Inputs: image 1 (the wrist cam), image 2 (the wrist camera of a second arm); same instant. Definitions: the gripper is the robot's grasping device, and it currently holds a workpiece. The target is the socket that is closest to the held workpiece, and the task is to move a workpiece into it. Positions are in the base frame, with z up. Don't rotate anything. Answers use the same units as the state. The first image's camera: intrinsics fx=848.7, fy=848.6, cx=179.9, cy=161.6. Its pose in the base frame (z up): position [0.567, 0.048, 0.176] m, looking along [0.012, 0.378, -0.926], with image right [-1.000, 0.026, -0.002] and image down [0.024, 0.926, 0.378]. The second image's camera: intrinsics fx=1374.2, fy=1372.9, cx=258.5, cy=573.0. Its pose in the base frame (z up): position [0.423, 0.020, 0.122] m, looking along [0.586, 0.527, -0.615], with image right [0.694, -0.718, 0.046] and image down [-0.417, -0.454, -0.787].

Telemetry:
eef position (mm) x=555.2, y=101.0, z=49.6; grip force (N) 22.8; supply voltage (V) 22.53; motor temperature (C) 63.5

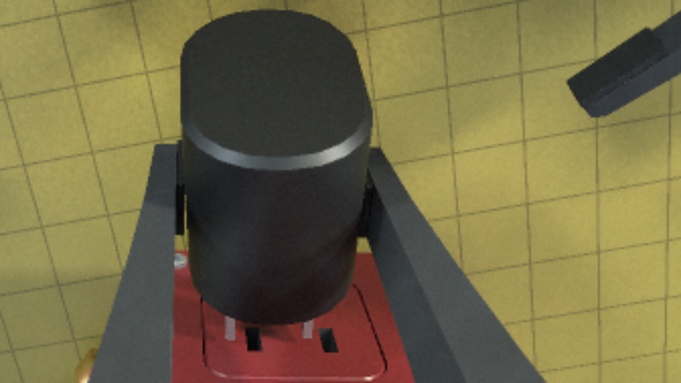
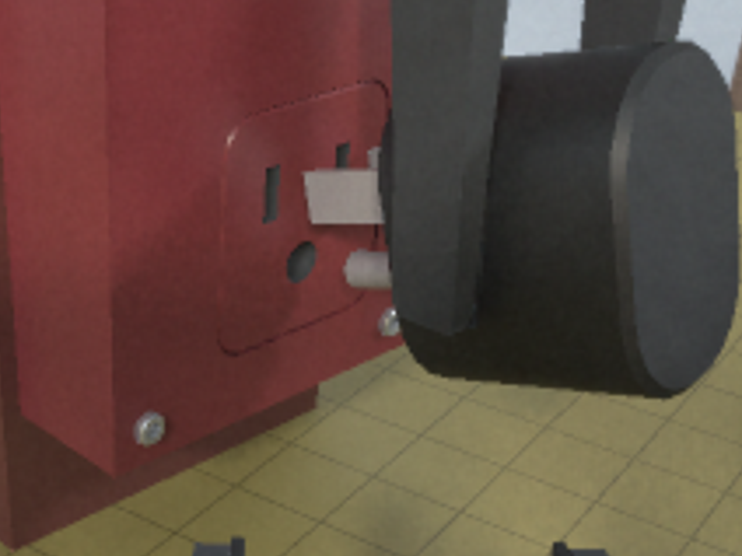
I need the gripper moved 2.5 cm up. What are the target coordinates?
x=555.2, y=101.0, z=74.6
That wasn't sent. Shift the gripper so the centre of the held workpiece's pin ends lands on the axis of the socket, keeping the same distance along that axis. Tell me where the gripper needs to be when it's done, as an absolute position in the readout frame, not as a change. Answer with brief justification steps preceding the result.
Now at x=555.2, y=101.0, z=49.6
Move by x=-4.0, y=0.2, z=0.3
x: 555.2 - 4.0 = 551.2
y: 101.0 + 0.2 = 101.2
z: 49.6 + 0.3 = 49.9
Answer: x=551.2, y=101.2, z=49.9
